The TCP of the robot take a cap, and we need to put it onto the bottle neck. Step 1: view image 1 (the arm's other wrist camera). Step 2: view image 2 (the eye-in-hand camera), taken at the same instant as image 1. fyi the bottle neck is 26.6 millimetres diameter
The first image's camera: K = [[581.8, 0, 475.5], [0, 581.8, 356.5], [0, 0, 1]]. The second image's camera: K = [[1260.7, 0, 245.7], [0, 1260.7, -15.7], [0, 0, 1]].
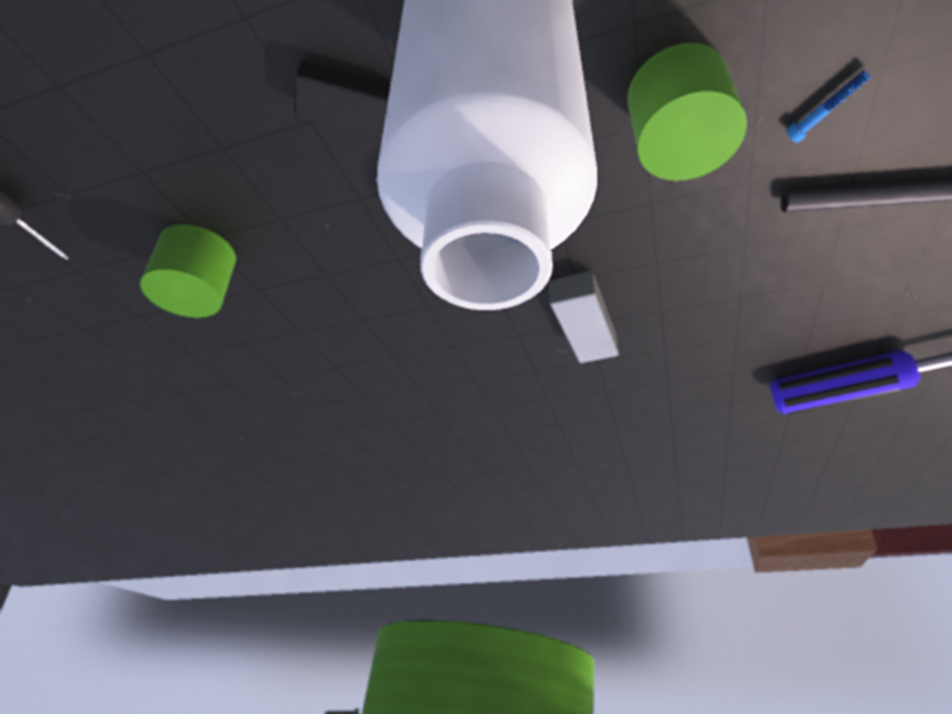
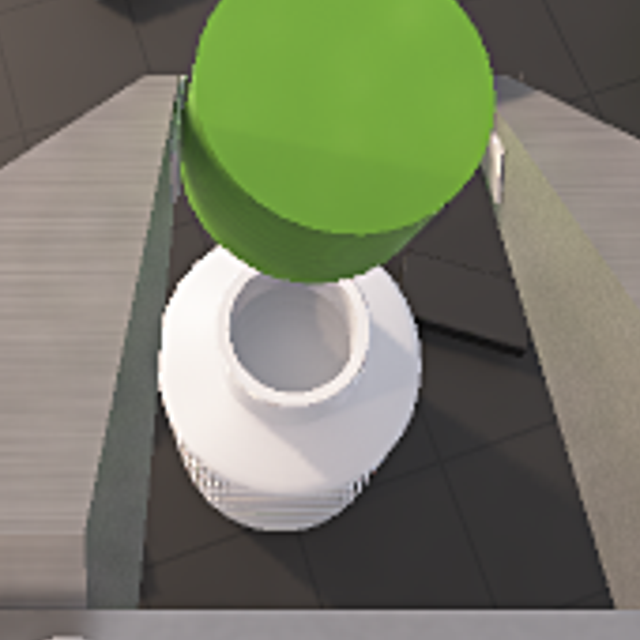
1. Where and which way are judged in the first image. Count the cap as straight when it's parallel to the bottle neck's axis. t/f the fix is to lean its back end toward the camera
false
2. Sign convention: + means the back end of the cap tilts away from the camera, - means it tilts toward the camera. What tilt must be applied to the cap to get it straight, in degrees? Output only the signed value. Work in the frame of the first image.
+3
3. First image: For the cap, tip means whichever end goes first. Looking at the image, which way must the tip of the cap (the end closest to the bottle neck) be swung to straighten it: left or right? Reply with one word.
left
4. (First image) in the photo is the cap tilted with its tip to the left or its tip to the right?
right
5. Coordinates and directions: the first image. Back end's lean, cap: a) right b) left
b
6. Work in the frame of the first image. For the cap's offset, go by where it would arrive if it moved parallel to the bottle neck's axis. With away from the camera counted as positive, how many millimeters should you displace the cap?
-5.8 mm
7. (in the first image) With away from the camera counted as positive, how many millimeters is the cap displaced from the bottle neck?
5.8 mm
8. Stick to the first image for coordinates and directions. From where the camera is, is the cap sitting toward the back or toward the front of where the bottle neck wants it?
back
